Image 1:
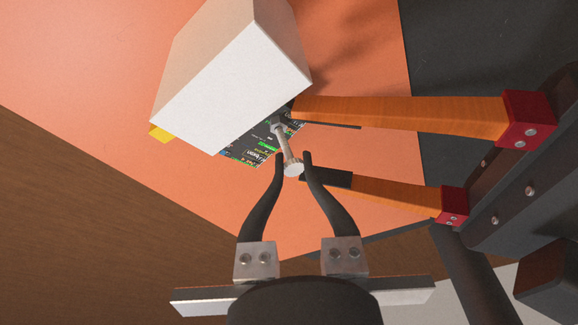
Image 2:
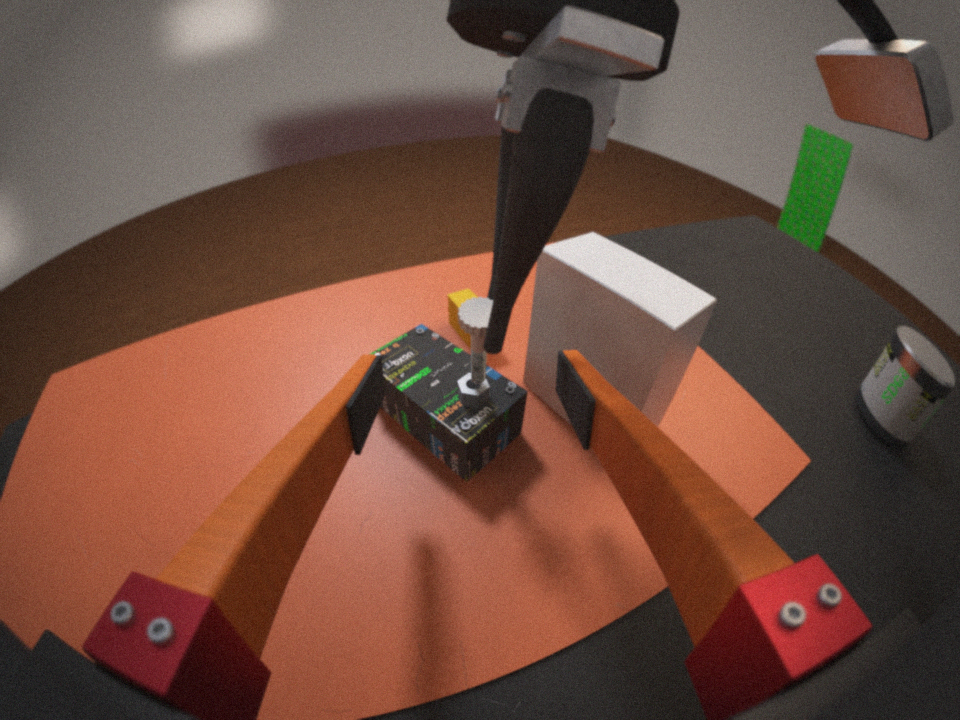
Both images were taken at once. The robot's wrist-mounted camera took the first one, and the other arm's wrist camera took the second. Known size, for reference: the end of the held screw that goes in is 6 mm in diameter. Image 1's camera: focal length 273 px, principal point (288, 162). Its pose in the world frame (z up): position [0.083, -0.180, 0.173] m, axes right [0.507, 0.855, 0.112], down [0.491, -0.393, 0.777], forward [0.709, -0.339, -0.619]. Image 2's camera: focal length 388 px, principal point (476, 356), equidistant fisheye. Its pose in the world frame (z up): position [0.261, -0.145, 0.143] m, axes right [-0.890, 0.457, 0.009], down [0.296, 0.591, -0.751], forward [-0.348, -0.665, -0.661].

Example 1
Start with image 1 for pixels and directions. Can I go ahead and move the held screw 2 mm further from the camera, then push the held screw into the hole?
Not yet. Swing the held screw's tail end 10° to the left, pivoting on its tip. Then make that move, and guide it straight in.
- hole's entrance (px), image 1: (278, 128)
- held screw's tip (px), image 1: (278, 130)
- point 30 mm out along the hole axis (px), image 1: (282, 160)
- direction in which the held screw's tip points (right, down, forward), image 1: [-0.29, -0.74, 0.61]
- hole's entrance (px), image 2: (473, 383)
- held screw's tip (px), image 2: (478, 378)
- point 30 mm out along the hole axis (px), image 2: (473, 325)
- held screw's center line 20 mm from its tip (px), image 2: (478, 346)
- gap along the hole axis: 3 mm
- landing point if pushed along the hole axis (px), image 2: (478, 383)
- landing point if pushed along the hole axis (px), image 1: (278, 127)

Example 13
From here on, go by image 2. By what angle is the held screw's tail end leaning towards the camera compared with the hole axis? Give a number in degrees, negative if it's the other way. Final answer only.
+10

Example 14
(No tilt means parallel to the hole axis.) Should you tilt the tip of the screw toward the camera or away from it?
toward
